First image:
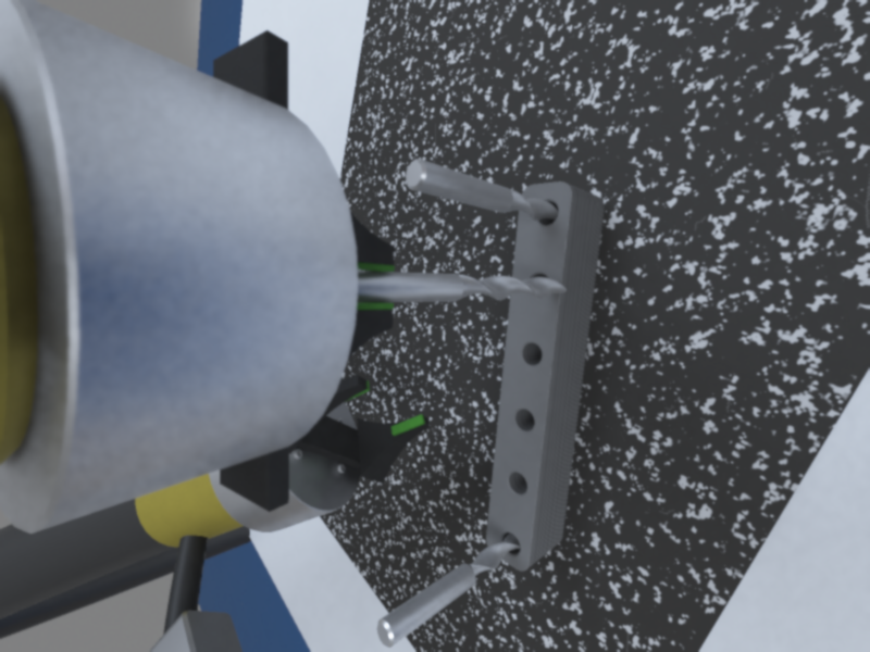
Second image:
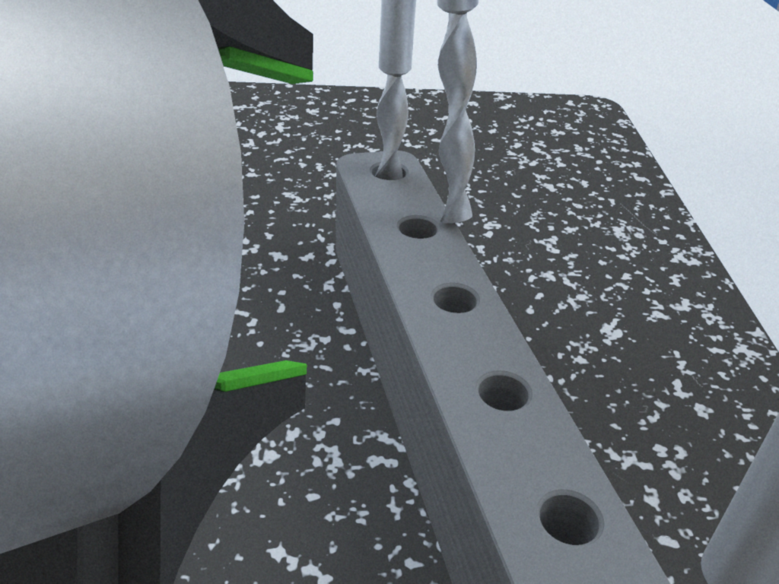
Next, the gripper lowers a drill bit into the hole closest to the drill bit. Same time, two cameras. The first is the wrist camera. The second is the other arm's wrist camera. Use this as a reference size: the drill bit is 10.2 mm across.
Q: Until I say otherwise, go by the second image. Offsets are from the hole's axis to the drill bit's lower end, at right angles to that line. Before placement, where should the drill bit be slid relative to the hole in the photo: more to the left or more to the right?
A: It should be slid more to the left.

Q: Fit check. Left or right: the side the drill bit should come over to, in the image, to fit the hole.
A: Left

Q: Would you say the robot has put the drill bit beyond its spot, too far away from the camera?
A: Yes

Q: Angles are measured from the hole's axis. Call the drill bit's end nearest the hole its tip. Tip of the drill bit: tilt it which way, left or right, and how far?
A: 5.6° to the left

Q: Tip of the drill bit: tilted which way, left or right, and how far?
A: 5.6° to the right

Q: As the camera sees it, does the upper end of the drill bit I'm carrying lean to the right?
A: No

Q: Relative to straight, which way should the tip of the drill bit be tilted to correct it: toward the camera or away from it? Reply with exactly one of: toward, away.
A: toward

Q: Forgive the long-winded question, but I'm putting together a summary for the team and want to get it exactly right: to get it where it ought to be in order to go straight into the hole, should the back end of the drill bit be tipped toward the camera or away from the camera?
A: Away

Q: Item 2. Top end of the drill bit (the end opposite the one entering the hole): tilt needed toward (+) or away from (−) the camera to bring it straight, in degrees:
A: -3.8°
